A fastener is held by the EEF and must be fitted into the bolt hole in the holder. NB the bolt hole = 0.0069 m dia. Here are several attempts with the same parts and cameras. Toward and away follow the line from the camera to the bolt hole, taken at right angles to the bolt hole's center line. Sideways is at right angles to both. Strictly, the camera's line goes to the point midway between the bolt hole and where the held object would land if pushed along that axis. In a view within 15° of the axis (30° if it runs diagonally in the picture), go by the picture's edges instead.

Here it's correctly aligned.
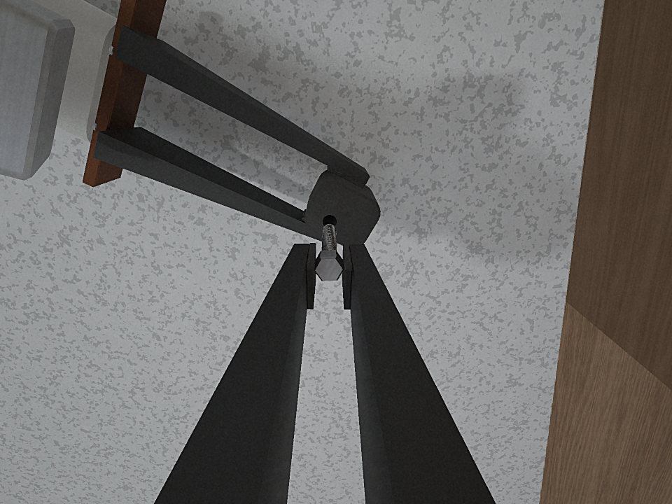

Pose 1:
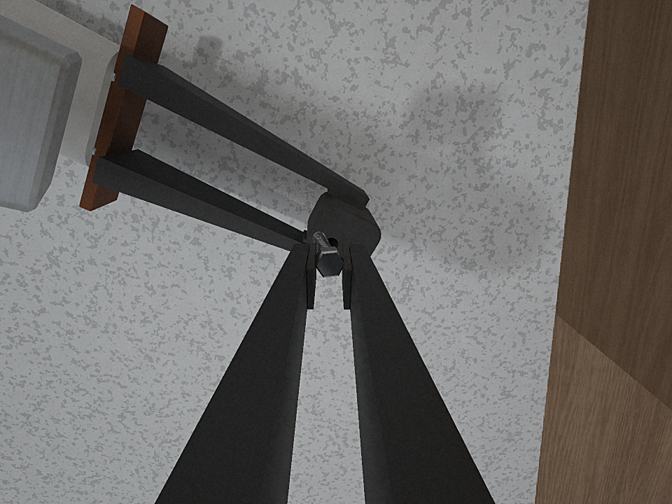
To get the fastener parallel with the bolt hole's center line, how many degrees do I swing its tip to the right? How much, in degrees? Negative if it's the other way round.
5.6

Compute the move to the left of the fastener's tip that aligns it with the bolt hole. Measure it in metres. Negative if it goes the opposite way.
-0.0055

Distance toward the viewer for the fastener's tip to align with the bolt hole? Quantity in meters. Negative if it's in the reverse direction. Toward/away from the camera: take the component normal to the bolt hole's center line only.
-0.0070
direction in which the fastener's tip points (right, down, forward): [-0.15, -0.27, 0.95]

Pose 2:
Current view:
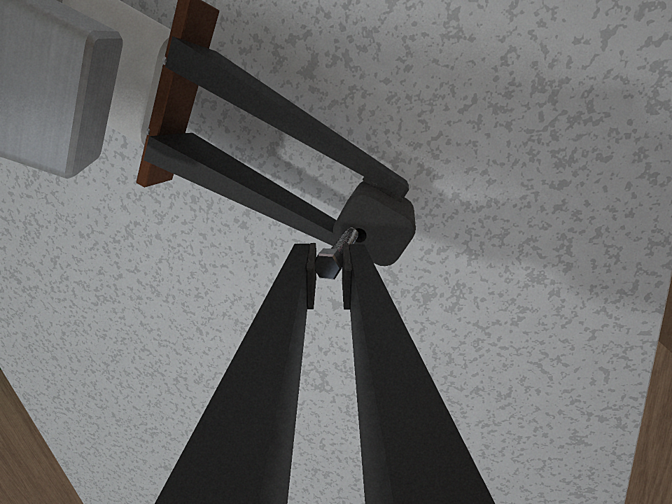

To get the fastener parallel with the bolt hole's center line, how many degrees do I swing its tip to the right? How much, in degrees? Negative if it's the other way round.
-4.8

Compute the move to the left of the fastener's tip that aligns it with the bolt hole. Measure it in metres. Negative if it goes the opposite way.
-0.0031
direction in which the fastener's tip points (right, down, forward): [0.27, -0.33, 0.90]

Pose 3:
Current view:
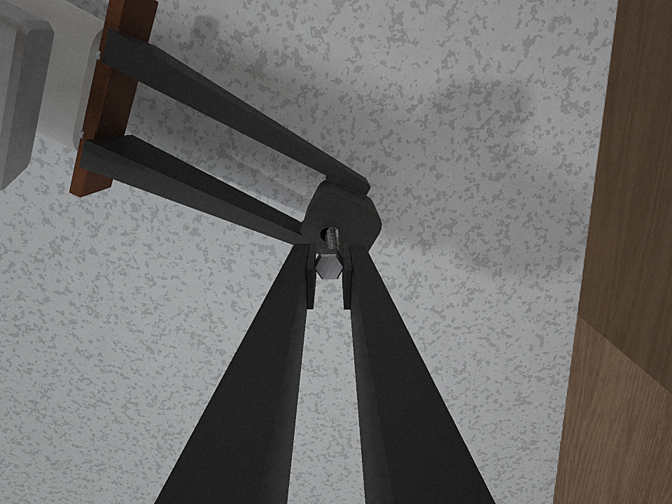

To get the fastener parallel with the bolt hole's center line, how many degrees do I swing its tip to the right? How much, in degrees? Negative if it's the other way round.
-1.6

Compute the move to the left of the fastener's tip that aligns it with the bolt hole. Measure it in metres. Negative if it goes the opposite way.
0.0024

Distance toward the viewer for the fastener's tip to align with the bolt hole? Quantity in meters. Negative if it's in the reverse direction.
-0.0010
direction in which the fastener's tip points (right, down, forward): [0.03, -0.34, 0.94]

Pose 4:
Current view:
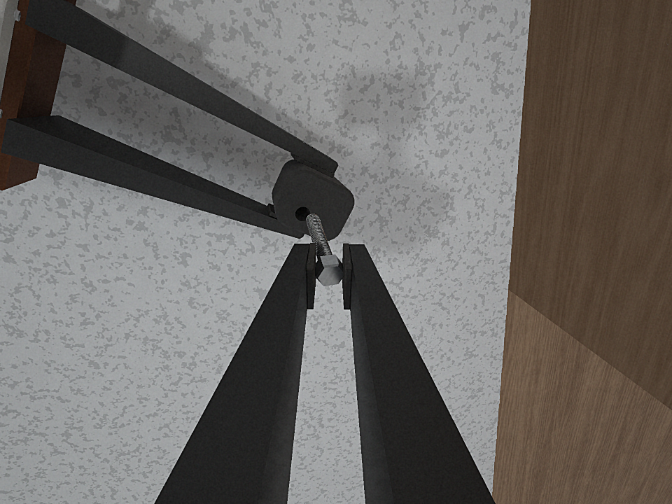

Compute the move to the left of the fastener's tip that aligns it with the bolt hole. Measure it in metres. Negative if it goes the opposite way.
0.0029

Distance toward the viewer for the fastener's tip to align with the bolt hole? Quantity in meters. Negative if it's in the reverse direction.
0.0018
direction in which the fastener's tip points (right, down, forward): [-0.22, -0.57, 0.79]

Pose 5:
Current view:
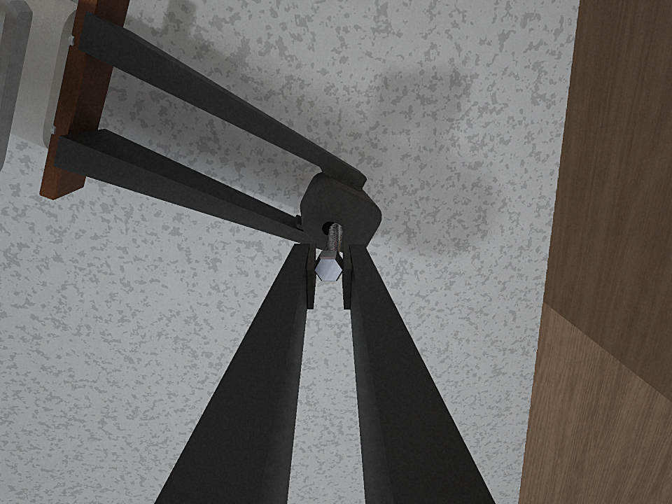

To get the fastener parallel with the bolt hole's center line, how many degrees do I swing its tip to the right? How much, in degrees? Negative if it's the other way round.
-11.2

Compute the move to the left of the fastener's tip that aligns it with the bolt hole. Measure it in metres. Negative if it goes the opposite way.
0.0027
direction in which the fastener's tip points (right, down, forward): [0.07, -0.41, 0.91]

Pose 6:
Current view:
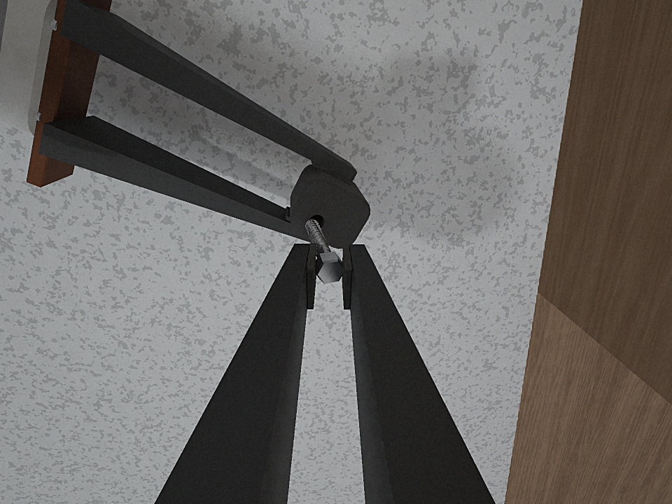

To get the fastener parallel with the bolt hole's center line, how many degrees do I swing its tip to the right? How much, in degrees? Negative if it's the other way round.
6.2

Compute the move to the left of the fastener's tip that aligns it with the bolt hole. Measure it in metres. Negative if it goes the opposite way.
-0.0025
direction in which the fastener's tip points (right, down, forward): [-0.23, -0.48, 0.85]

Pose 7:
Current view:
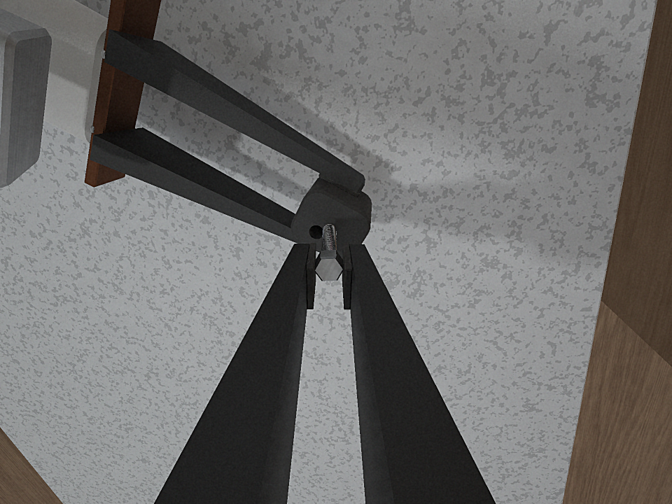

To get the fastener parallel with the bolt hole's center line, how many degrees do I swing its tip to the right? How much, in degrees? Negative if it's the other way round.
6.3

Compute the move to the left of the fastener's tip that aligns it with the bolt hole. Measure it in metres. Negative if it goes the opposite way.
0.0051

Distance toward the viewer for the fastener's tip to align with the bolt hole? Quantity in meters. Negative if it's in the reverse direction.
-0.0041
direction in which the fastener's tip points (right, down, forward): [-0.01, -0.40, 0.92]
